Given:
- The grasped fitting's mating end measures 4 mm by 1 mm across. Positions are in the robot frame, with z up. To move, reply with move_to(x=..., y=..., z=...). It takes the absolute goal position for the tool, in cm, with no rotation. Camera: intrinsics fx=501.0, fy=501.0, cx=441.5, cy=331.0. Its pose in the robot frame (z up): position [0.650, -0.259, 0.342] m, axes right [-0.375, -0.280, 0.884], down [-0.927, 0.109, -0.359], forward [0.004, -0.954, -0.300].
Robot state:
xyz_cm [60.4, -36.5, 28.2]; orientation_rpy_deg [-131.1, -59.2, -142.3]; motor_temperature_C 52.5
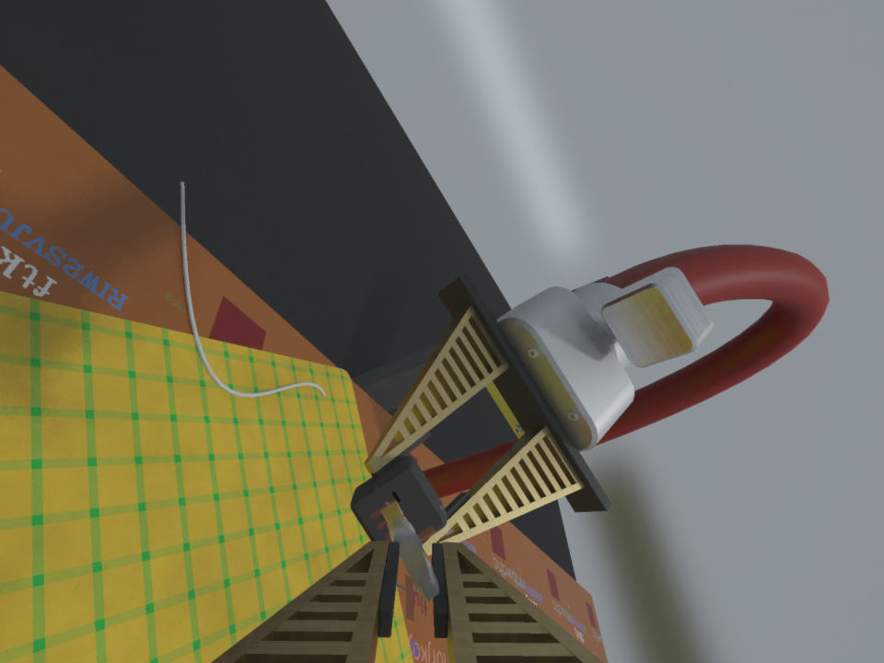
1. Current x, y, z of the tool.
[60.4, -36.5, 28.2]

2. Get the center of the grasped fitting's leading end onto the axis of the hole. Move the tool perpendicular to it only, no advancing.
move_to(x=60.1, y=-36.5, z=28.3)
